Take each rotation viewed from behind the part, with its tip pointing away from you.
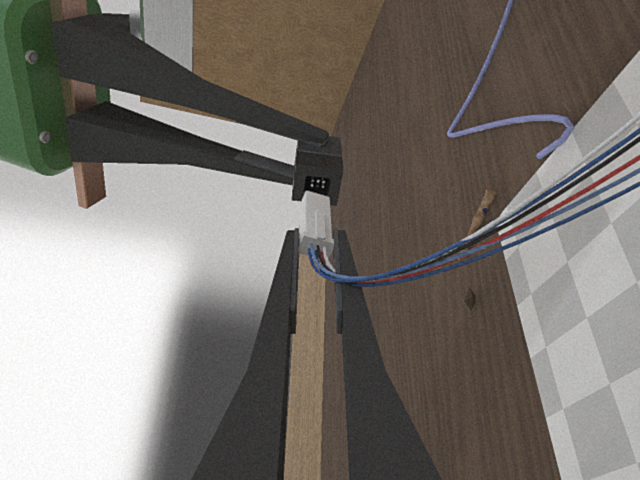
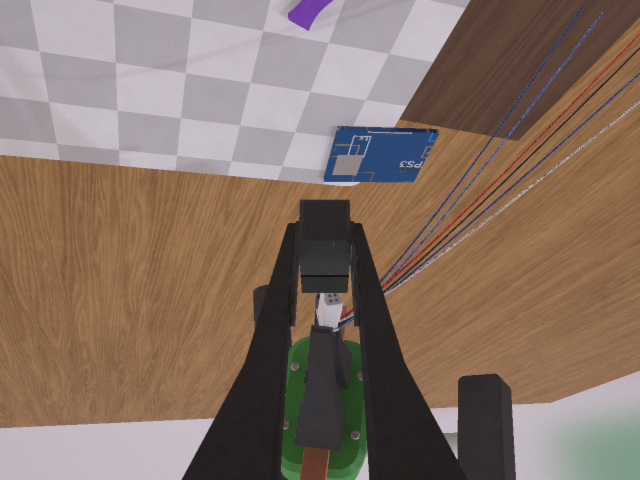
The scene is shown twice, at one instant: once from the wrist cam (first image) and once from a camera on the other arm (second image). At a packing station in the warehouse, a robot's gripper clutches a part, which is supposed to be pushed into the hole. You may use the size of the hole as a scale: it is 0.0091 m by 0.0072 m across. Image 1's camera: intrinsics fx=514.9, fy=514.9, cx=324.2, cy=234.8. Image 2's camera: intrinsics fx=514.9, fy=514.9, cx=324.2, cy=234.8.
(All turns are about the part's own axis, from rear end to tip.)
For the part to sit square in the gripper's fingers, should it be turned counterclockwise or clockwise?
counterclockwise

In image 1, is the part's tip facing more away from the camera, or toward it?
away
